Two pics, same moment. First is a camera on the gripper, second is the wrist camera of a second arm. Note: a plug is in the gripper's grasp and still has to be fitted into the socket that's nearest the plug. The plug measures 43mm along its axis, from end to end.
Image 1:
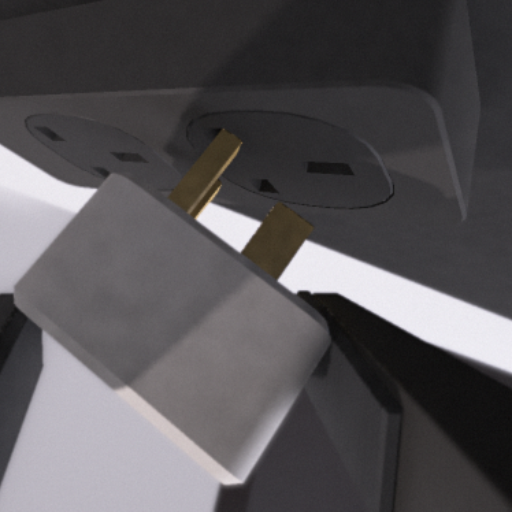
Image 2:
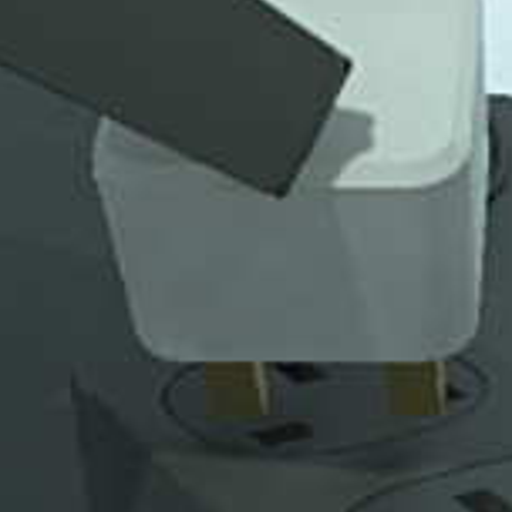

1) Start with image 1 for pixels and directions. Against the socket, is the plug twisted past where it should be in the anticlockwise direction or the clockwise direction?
clockwise
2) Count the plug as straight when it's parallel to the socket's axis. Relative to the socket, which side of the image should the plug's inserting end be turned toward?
Left
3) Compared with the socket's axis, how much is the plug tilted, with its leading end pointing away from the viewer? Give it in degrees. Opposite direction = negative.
5
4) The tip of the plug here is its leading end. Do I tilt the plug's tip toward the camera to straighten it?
Yes.
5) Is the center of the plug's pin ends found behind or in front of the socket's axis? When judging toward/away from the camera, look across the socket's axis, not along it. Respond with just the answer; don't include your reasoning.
Behind
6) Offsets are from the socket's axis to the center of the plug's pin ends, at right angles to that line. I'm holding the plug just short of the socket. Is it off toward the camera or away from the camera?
It's off away from the camera.
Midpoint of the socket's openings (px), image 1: (287, 166)
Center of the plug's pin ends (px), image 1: (261, 191)
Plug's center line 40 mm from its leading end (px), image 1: (130, 367)
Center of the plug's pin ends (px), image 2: (336, 356)
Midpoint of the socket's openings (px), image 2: (325, 389)
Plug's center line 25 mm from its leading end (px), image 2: (313, 192)
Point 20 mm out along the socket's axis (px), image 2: (317, 237)
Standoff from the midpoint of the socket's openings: 6 mm
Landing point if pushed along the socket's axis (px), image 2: (338, 399)
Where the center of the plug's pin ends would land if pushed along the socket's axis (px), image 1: (268, 164)
